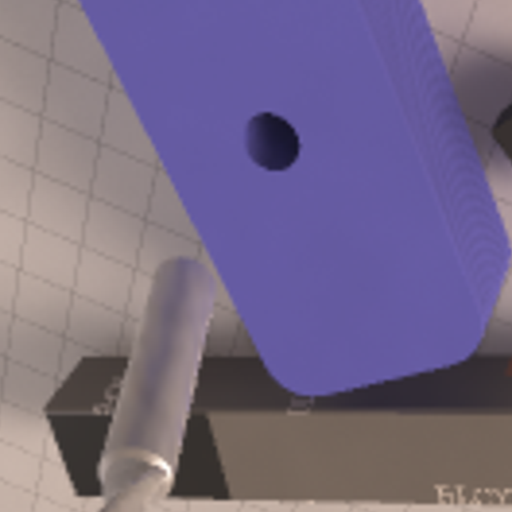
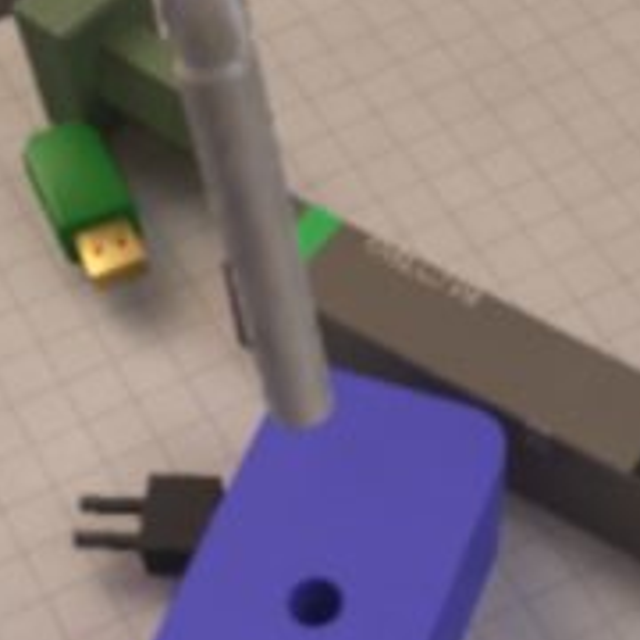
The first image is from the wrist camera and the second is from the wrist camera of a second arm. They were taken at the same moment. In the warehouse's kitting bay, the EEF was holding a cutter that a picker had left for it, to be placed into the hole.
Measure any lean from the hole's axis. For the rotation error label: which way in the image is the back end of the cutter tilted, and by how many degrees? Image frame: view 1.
Right, 11°

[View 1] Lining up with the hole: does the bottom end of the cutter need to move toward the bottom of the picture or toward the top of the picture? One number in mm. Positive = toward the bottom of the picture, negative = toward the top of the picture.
-3.3

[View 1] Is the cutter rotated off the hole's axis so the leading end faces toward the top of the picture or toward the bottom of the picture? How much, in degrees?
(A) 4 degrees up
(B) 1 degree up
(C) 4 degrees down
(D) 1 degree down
A

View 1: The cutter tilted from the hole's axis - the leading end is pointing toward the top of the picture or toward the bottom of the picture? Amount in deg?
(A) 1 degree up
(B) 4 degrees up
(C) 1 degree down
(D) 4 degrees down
B
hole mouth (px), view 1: (271, 142)
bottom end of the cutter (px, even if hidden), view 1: (185, 281)
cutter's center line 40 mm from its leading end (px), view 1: (140, 456)
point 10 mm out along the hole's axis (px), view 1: (252, 167)
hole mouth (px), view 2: (315, 602)
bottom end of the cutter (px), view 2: (302, 412)
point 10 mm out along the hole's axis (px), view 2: (309, 566)
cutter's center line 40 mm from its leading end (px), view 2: (225, 100)
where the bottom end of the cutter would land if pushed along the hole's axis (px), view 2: (329, 589)
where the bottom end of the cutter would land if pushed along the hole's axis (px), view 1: (272, 162)
